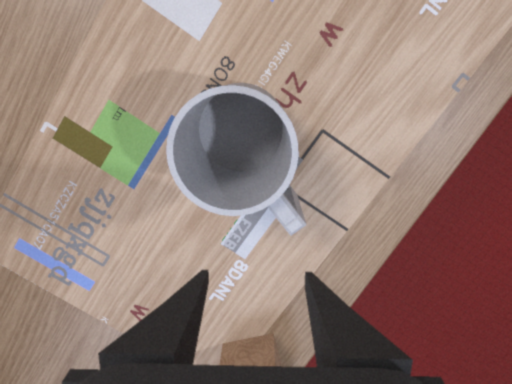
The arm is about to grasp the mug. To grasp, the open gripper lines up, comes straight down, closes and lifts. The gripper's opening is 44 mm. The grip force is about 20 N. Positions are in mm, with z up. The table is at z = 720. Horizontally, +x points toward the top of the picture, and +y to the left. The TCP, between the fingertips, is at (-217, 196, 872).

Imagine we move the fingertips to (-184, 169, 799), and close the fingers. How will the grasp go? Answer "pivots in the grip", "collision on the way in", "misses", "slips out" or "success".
success

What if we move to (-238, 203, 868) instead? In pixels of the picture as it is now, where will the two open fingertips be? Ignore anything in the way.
(198, 313) and (289, 314)

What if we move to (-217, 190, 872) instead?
(221, 276) and (317, 278)

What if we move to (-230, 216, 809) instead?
(190, 246) and (261, 247)

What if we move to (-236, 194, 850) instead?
(218, 289) and (302, 291)

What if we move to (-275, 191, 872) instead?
(222, 380) and (311, 382)

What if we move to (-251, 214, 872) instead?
(174, 339) and (265, 341)

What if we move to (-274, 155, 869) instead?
(294, 375) and (382, 377)

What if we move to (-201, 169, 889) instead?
(269, 260) and (378, 262)
